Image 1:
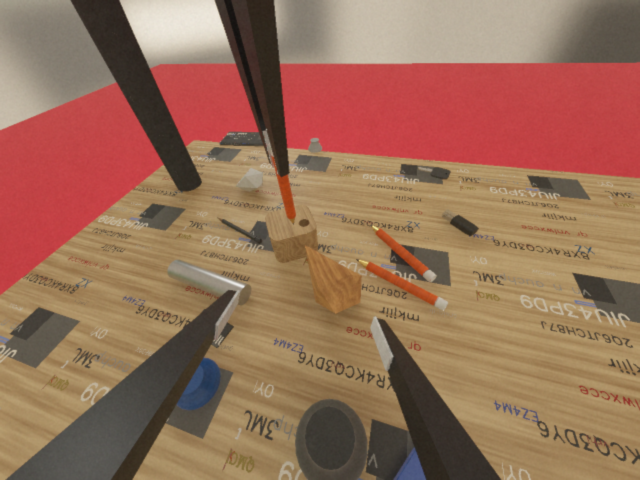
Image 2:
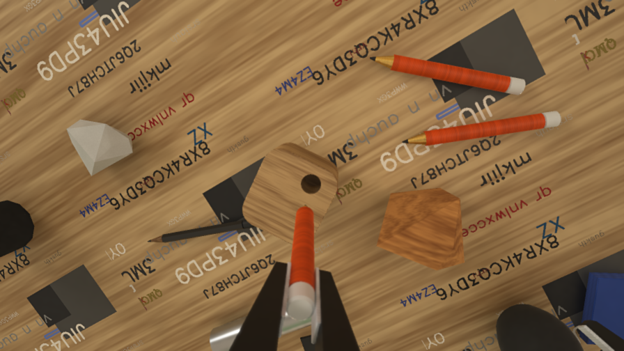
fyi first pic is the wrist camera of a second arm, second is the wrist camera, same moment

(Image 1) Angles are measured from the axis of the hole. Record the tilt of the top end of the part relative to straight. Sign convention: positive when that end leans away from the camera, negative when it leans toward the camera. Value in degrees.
-7°
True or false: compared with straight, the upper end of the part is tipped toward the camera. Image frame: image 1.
True
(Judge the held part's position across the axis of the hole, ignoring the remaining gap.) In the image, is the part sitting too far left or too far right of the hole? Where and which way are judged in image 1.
Left
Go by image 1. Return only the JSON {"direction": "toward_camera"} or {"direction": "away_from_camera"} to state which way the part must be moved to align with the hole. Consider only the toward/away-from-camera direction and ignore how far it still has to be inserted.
{"direction": "away_from_camera"}
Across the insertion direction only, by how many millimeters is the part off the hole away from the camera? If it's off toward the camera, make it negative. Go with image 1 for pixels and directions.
-4.7 mm
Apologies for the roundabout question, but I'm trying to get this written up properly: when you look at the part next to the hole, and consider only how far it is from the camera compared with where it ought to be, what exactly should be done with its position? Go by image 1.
Move it farther from the camera
